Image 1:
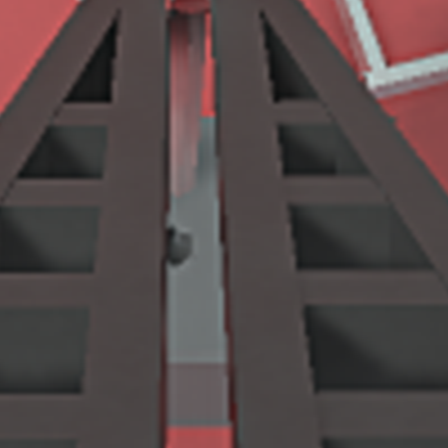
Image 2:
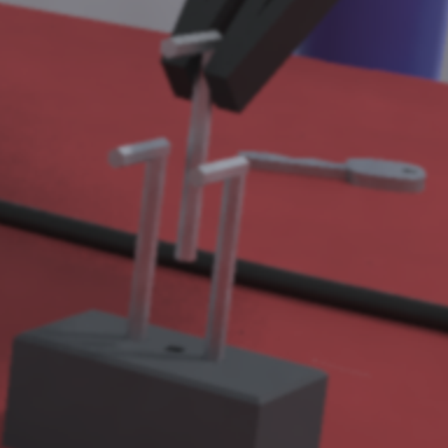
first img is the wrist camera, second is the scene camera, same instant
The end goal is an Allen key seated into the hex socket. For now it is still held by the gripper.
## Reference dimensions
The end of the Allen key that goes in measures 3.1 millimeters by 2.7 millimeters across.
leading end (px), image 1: [177, 179]
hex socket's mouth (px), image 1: [174, 245]
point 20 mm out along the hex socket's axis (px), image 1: [179, 148]
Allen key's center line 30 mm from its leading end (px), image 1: [190, 6]
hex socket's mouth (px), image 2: [174, 348]
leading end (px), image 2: [184, 259]
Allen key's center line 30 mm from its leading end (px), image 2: [206, 65]
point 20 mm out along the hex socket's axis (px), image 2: [189, 221]
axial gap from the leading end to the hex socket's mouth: 14.0 mm
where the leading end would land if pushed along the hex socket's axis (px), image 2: [174, 348]
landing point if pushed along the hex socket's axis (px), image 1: [174, 245]
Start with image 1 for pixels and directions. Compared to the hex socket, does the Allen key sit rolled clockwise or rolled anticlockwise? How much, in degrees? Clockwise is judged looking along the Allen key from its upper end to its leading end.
Unclear from this view: somewhere between 21° clockwise and 9° anticlockwise. A closer look or another angle would help.
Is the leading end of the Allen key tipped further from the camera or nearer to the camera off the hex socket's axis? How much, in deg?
0°
